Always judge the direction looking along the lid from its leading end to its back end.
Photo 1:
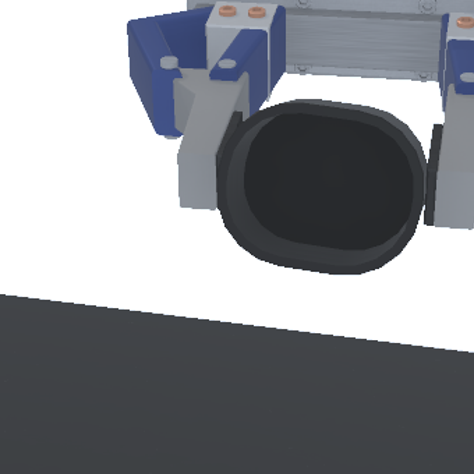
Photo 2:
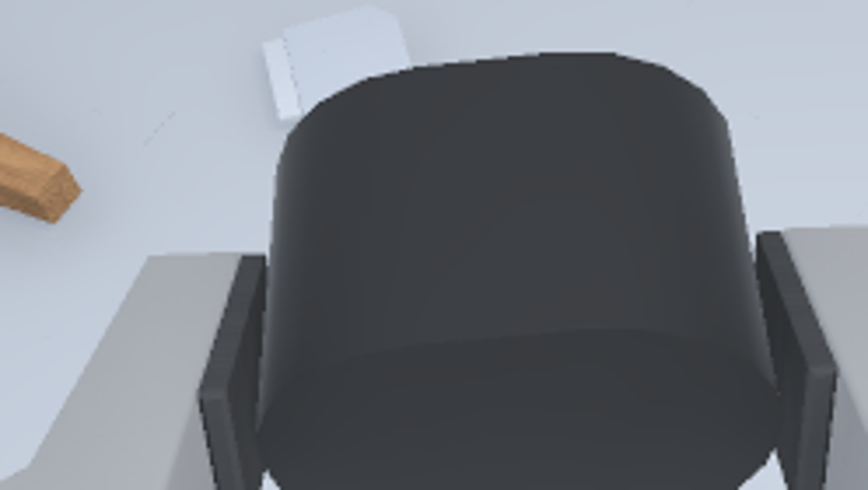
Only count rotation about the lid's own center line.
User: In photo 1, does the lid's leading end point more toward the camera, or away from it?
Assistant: Toward
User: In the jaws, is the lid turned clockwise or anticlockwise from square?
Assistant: Clockwise
